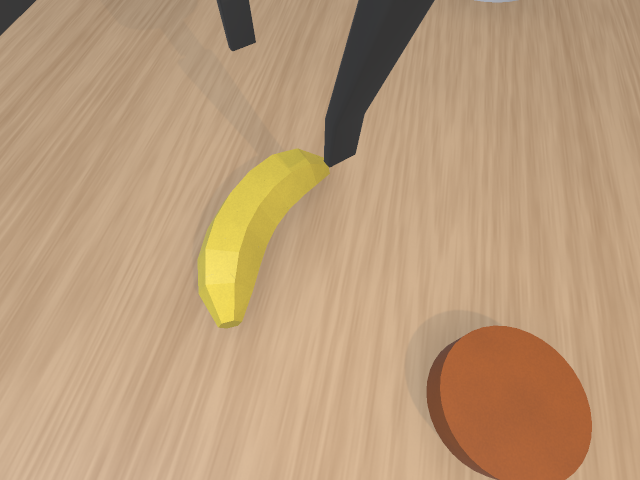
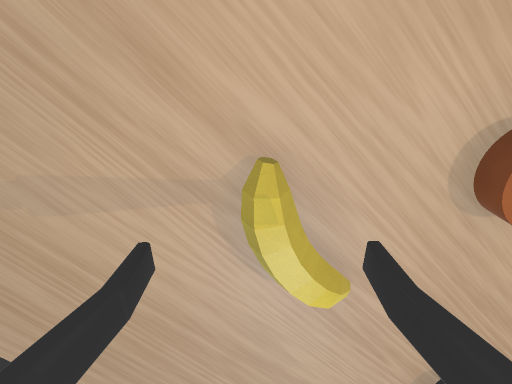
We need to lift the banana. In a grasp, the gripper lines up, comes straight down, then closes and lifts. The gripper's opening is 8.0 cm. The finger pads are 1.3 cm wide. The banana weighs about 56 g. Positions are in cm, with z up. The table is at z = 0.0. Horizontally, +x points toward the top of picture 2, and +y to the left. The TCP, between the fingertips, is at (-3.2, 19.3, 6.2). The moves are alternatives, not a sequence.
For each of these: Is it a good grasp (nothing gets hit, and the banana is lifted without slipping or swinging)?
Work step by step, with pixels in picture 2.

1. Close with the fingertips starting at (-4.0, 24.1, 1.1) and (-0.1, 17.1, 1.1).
Open fingertips: (174, 211) and (302, 141)
Their height above the table: 1.1 cm
Way in: clear.
The fingers overlap it by 0.6 cm from their tips.
They meet a corner or a slope.
That's too steep for friction to hold.
Answer: No

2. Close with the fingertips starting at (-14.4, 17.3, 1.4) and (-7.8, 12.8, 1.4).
Open fingertips: (285, 341) and (363, 268)
Their height above the table: 1.4 cm
Way in: clear.
The fingers overlap it by 0.9 cm from their tips.
They meet a corner or a slope.
That's too steep for friction to hold.
Answer: No

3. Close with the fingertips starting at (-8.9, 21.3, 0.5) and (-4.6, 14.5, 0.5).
Open fingertips: (228, 271) and (339, 215)
Their height above the table: 0.5 cm
Way in: clear.
The fingers overlap it by 2.4 cm from their tips.
Width at the pads: 3.2 cm
Once gripped, the pads press on it head-on.
Weight: about 56 g
Center of mass: (291, 250), 0.4 cm horizontally from the middle of where it's gripped
The pads can hold that.
Answer: Yes

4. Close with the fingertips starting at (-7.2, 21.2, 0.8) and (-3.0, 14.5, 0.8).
Open fingertips: (227, 253) and (344, 191)
Their height above the table: 0.8 cm
Way in: clear.
The fingers overlap it by 2.1 cm from their tips.
Width at the pads: 3.5 cm
Once gripped, the pads press on it about 10° from head-on.
Weight: about 56 g
Center of mass: (291, 250), 1.5 cm horizontally from the middle of where it's gripped
The pads can hold that.
Answer: Yes

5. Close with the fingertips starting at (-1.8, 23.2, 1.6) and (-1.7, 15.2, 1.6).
Open fingertips: (182, 177) and (338, 175)
Their height above the table: 1.6 cm
Way in: clear.
The fingers overlap it by 0.4 cm from their tips.
They meet a corner or a slope.
That's too steep for friction to hold.
Answer: No
